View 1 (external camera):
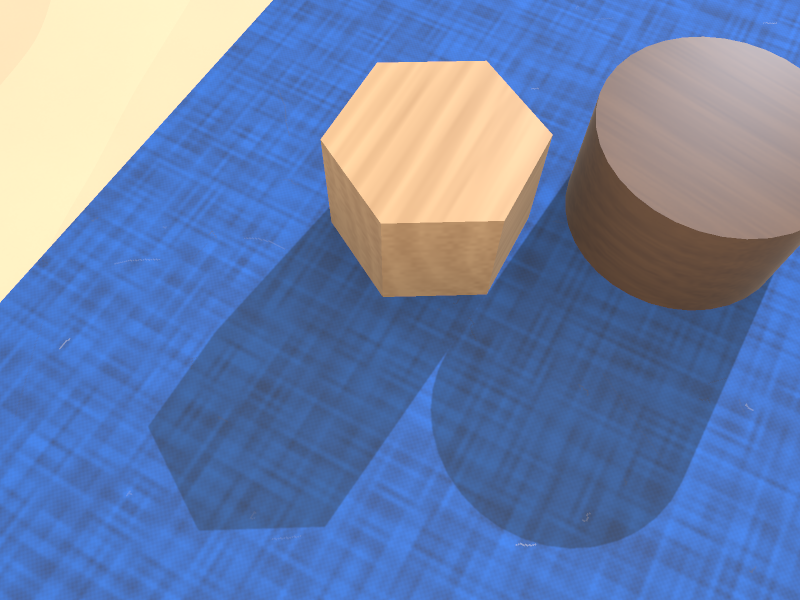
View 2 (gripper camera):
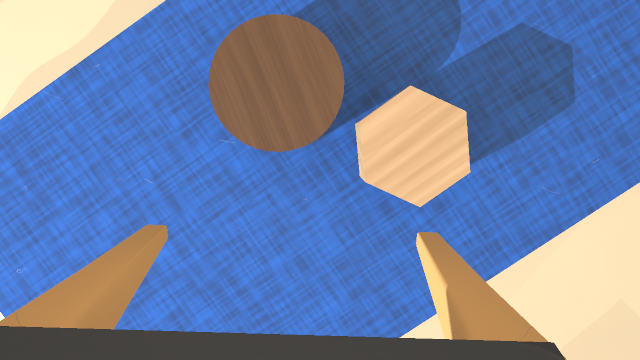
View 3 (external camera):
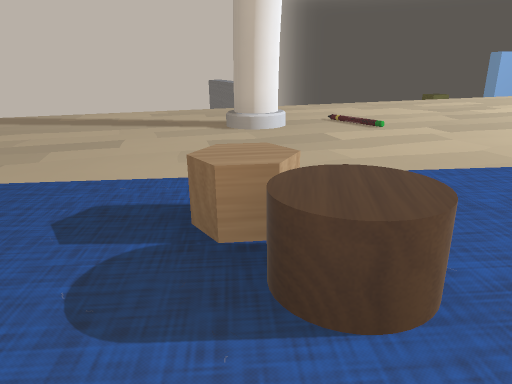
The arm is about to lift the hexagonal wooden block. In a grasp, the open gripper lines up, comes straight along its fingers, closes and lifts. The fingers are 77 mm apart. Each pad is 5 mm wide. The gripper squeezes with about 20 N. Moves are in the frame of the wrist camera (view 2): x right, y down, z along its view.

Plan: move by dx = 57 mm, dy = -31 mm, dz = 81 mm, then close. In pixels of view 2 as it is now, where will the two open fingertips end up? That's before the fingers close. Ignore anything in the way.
[340, 149] and [501, 153]

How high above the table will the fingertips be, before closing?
42 mm

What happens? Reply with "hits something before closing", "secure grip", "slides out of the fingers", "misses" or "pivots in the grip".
misses

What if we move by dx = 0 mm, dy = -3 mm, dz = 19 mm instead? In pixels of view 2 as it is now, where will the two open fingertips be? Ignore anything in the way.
[185, 217] and [406, 222]

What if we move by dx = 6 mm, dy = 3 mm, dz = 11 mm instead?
[196, 238] and [428, 244]

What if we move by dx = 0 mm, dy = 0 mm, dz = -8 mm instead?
[158, 234] and [422, 242]
